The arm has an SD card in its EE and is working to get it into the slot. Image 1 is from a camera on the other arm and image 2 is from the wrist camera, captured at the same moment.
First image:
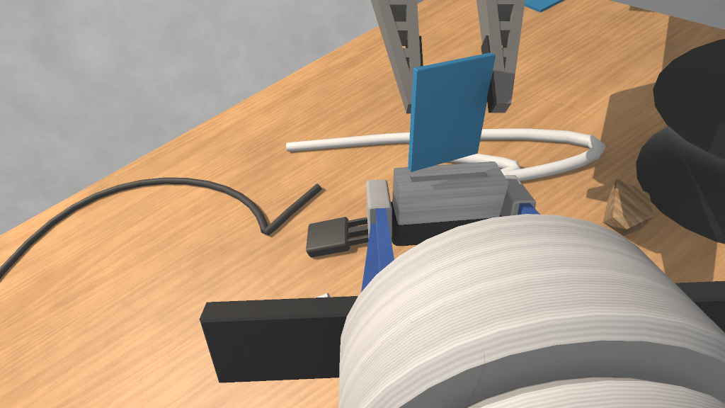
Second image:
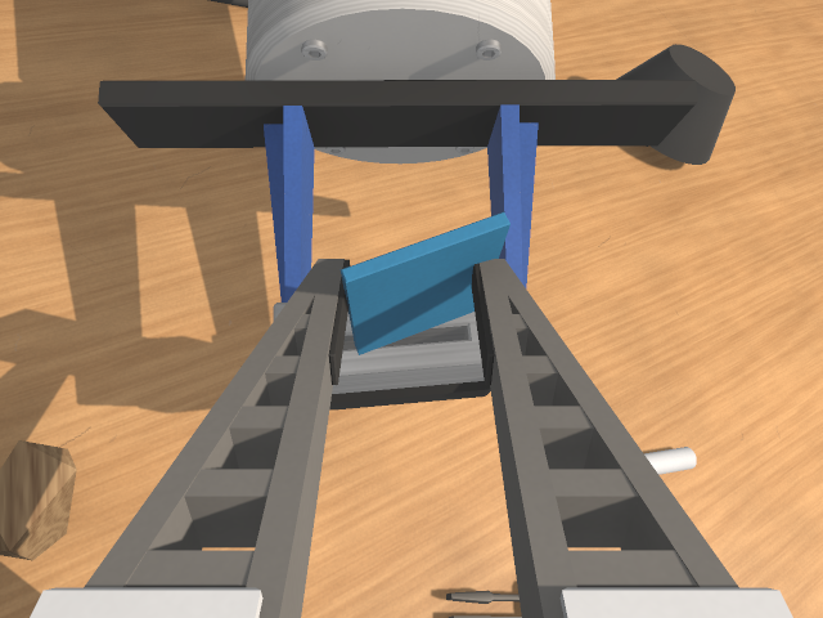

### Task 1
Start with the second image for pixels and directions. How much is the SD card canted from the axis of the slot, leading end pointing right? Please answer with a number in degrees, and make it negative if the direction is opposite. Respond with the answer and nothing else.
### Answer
-0.9
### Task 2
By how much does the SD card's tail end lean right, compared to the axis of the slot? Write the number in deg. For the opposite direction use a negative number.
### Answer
0.9
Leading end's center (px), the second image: (418, 327)
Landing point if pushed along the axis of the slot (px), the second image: (418, 337)
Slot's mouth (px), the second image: (403, 337)
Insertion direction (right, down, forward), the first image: [0.01, 0.77, 0.64]
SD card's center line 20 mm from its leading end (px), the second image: (423, 282)
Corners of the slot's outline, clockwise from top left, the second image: (338, 335), (467, 324), (469, 338), (339, 349)
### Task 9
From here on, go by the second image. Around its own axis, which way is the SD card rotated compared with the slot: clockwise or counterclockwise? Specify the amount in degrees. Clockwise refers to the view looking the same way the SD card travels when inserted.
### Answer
17.0° counterclockwise
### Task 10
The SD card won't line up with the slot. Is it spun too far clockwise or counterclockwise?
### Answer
It's spun 17.0° too far counterclockwise.
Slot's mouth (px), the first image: (449, 175)
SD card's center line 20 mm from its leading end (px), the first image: (450, 102)
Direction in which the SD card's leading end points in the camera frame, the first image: [0.02, 0.76, 0.65]
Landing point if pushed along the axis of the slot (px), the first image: (441, 176)
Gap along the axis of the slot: 6 mm
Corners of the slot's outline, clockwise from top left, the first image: (411, 175), (485, 170), (488, 175), (412, 181)
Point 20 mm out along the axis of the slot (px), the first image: (458, 120)
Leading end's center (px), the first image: (443, 161)
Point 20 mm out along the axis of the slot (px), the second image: (403, 297)
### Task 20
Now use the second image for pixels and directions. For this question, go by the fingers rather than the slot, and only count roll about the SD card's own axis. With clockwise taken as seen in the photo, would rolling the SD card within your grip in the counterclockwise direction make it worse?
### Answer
Yes
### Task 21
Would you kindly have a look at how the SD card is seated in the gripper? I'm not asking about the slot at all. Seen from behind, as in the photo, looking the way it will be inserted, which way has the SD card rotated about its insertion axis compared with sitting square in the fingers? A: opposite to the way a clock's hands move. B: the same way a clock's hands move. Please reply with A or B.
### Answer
A
